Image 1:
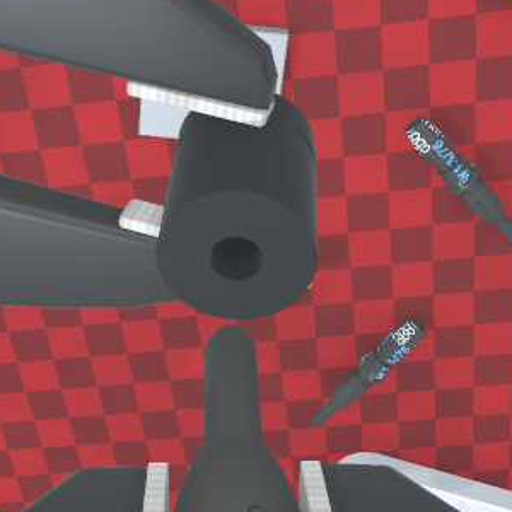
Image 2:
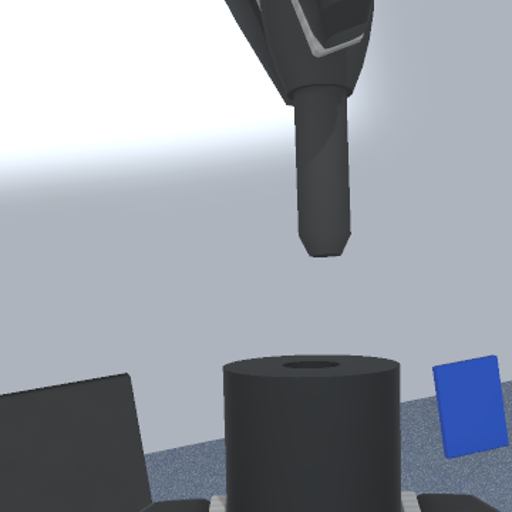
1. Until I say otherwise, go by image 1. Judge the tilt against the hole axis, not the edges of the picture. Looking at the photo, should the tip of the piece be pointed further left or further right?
It should be pointed further right.
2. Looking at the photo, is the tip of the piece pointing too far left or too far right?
It's pointing too far left.
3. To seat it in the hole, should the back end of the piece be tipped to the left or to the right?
left
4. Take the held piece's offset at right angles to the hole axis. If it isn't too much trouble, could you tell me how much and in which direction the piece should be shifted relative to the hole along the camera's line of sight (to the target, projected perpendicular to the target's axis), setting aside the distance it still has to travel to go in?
1.5 mm toward the camera
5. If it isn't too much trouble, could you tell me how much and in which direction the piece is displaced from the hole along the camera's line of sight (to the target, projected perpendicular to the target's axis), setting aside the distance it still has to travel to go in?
1.5 mm away from the camera
